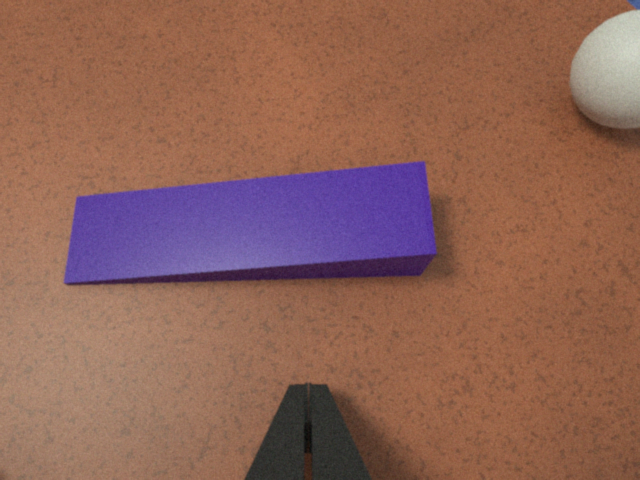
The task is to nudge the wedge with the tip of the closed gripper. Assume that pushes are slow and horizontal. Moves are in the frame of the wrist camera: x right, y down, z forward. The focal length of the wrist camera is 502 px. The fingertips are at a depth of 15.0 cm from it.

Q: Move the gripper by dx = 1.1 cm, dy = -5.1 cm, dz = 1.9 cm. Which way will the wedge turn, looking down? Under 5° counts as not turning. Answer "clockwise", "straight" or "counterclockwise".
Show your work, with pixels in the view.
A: The push goes from (308, 397) to (342, 229).
In the view, it goes mostly up.
The center of mass is at (289, 227).
The push's line passes right of the center of mass.
Pushing up, right of the center of mass, turns it counterclockwise.
Answer: counterclockwise

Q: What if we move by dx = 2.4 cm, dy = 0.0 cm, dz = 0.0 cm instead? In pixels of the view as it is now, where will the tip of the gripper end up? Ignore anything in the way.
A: (388, 397)
